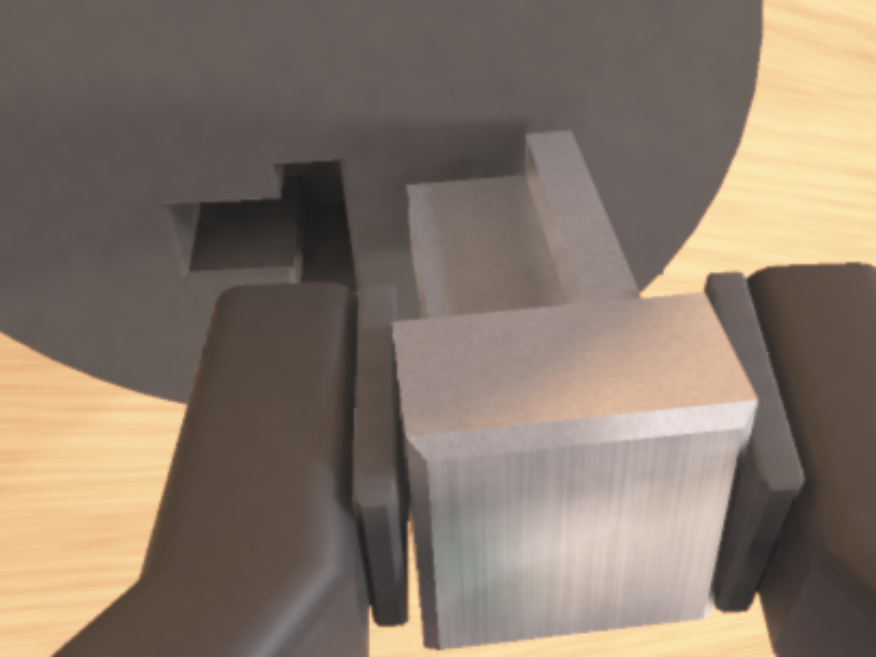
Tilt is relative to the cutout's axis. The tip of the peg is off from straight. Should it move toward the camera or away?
toward

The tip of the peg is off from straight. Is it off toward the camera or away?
away

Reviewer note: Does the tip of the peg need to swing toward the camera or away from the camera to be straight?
The tip needs to swing 7.7° toward the camera.

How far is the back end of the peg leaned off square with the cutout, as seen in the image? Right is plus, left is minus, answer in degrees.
3.9°

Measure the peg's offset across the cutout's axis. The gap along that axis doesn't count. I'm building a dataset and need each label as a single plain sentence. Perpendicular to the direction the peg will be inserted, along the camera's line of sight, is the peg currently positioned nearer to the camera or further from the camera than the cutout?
It is positioned nearer to the camera.

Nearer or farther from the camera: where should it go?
farther

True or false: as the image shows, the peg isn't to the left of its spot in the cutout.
True

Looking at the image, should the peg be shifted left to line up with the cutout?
Yes
